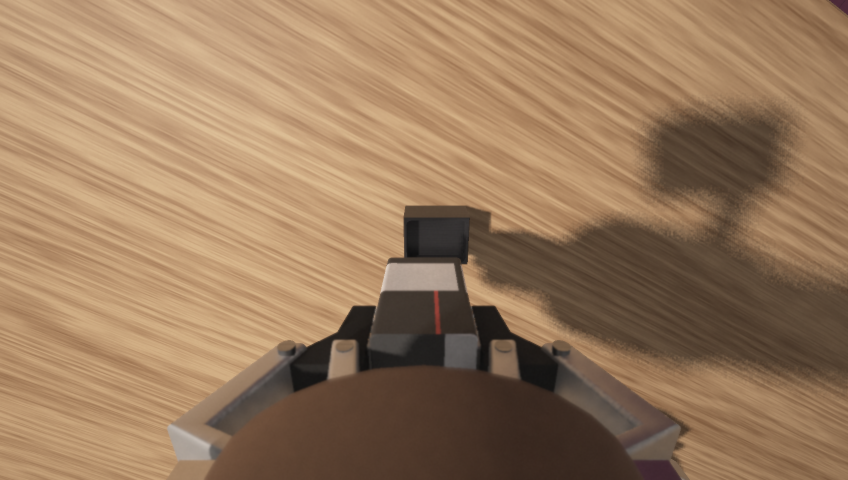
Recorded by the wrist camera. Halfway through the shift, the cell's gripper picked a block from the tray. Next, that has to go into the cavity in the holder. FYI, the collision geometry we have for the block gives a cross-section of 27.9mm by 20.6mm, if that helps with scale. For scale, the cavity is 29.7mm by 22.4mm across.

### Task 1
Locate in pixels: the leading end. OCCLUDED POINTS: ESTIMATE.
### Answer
(424, 281)

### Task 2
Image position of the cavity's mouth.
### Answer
(436, 241)

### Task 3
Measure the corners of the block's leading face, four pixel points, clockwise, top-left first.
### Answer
(387, 257), (460, 257), (459, 304), (389, 304)

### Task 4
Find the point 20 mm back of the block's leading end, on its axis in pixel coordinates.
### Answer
(424, 308)

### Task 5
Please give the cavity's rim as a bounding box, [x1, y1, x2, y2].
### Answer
[406, 220, 467, 262]

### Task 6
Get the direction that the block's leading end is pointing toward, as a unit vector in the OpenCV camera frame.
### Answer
[0.00, -0.36, 0.93]

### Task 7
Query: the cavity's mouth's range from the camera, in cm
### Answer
18.2 cm

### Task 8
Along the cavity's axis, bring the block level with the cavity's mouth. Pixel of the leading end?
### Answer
(424, 241)

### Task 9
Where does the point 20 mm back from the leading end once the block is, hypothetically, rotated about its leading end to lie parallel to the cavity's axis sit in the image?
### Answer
(424, 308)

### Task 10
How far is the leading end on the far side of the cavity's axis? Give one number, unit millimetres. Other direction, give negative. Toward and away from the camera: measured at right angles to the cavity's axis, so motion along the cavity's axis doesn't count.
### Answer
-0.5

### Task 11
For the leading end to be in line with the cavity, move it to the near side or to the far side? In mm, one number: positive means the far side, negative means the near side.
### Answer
0.5

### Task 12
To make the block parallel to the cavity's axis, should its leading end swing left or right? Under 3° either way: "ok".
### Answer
ok

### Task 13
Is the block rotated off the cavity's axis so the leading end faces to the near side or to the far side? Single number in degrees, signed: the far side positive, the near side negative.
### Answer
0

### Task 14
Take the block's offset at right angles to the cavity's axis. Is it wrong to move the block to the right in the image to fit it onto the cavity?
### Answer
No
